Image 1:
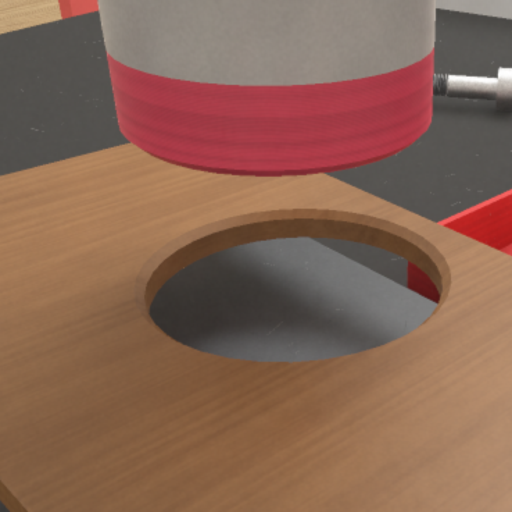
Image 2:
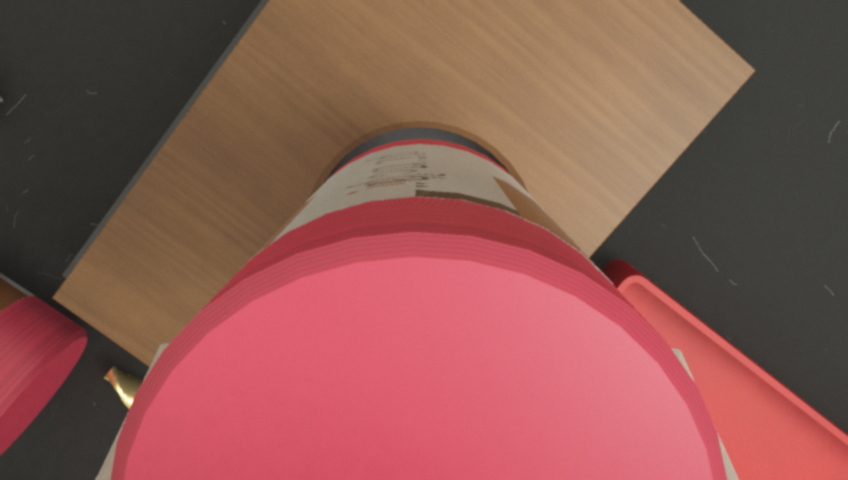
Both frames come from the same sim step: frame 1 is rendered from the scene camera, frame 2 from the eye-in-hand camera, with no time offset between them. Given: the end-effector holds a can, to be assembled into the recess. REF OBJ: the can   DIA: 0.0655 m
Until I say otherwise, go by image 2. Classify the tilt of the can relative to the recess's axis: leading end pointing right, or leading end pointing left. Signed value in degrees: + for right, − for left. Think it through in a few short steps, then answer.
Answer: Leading end at [421, 263]
50 mm back along its center line: [421, 328]
If it were straight, that would be at [421, 328]
The difference has a component of 0.0 px left
At about 5.15 px/mm, that's 0.0 / 5.15 = 0.0 mm
Its rear end leans asin(0.0 / 50) = 0° that way
So: 0
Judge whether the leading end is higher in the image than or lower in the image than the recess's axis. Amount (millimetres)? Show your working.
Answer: Leading end at [421, 263], recess at [419, 239]
Gap along the axis ≈ 36.6 mm
Pushed straight in, it lands at [422, 234]
Its miss has a component of 5.7 px up in the image
Scale that way ≈ 3.11 px/mm
Offset = 5.7 / 3.11 = 1.8 mm
So: 1.8 mm higher
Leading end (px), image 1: [279, 121]
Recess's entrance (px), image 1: [296, 273]
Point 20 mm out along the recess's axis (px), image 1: [291, 195]
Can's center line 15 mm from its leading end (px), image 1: [275, 50]
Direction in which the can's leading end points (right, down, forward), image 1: [-0.03, 0.84, 0.54]
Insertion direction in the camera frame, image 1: [-0.03, 0.84, 0.54]
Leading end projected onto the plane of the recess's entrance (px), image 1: [289, 271]
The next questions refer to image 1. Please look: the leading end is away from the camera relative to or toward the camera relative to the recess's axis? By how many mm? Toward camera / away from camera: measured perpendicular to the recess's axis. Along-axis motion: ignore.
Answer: 1.2 mm away
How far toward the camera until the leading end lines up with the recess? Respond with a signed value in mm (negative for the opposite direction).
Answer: 1.2
